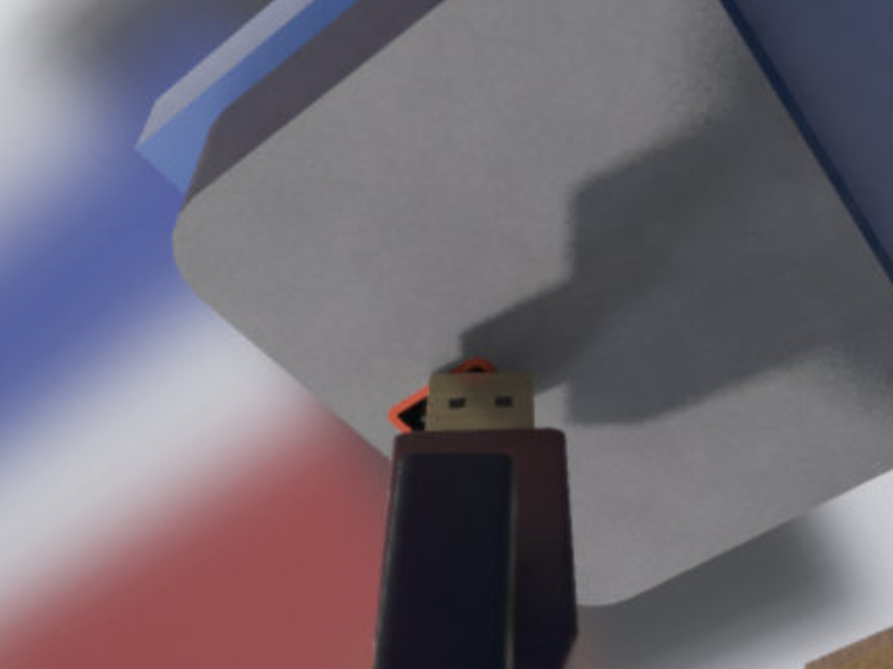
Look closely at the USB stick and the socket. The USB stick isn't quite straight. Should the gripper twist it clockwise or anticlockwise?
anticlockwise

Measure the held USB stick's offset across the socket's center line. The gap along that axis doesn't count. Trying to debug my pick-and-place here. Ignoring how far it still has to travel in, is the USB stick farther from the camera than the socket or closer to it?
Closer

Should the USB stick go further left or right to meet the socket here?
left
